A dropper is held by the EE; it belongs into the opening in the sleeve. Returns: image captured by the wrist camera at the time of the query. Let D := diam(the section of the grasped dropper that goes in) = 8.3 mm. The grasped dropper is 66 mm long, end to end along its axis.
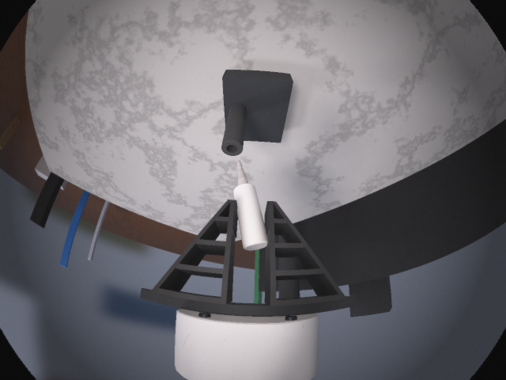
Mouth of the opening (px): (232, 148)
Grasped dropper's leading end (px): (238, 160)
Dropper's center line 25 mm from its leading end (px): (244, 187)
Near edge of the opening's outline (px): (232, 144)
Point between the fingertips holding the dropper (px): (251, 207)
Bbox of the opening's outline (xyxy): [226, 144, 237, 152]
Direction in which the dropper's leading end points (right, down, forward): [-0.19, -0.81, 0.55]
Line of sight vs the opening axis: 45.0 degrees
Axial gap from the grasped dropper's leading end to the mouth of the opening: 10 mm
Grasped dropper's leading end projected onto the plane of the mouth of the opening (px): (239, 150)
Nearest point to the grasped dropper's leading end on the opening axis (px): (230, 158)
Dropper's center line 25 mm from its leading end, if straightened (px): (235, 188)

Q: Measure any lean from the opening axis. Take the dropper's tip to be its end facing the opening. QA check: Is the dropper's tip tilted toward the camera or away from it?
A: The tip is tilted 3.4° away from the camera.

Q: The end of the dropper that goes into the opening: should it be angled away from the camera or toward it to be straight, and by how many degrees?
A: Toward the camera, 3.4°

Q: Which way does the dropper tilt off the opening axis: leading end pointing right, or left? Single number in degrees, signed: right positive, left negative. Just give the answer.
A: -12.3

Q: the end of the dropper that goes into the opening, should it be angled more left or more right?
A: right

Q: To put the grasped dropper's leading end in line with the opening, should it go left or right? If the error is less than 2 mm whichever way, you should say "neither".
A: Left

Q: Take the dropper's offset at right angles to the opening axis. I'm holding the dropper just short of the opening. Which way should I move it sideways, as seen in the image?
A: Left.
